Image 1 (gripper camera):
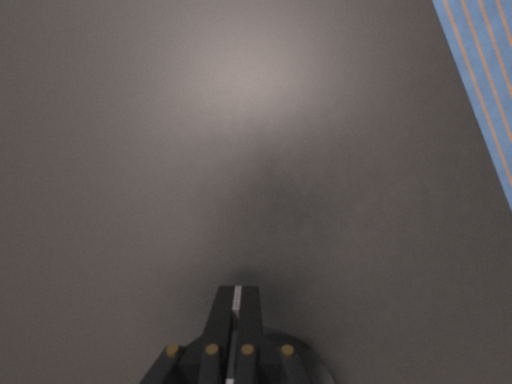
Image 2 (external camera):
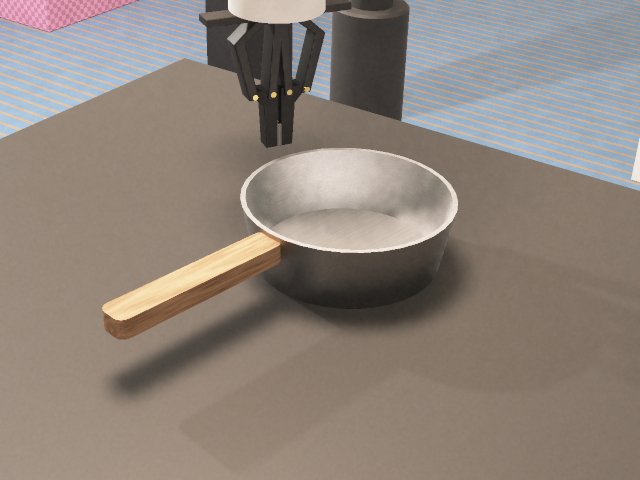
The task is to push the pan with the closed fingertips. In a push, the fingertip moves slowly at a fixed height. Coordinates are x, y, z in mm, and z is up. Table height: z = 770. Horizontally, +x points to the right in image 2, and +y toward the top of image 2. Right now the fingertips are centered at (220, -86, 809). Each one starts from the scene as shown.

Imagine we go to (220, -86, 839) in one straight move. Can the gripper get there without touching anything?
Yes.

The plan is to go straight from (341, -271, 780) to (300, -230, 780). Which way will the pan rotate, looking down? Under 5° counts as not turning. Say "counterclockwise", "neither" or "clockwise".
neither

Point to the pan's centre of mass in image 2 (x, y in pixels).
(338, 239)

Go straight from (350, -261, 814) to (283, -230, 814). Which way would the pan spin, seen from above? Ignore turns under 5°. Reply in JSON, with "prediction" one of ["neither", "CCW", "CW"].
{"prediction": "CW"}

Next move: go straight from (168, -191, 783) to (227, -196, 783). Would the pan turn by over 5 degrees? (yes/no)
no

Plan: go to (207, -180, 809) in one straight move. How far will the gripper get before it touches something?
About 49 mm
